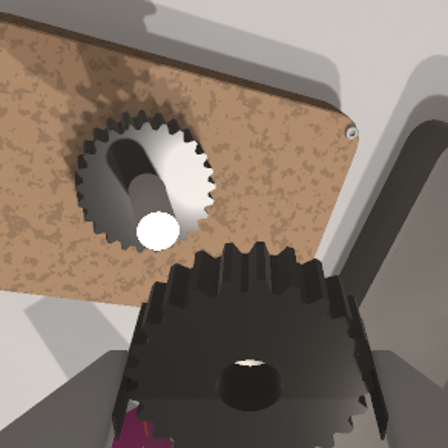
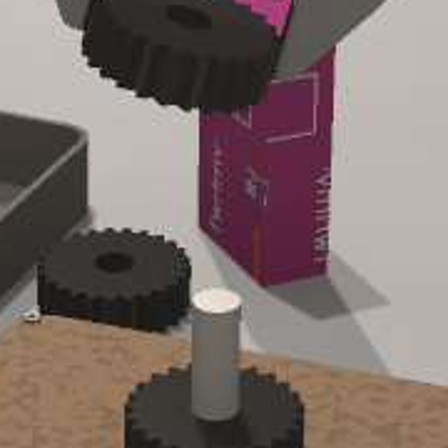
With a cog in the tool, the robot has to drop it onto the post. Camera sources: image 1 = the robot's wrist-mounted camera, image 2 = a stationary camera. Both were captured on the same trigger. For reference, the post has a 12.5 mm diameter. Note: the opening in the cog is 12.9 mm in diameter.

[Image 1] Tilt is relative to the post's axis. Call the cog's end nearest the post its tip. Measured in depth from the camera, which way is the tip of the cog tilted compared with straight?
Away from the camera
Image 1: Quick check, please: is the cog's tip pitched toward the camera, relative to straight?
No
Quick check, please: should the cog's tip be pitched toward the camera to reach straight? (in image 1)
Yes
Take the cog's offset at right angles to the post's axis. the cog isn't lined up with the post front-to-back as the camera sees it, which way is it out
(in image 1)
forward, toward the camera
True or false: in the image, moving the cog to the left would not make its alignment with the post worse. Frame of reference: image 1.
True
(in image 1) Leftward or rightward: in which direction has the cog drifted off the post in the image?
Rightward
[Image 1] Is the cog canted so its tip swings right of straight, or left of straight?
Right
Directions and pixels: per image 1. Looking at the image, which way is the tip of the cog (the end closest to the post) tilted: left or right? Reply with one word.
right
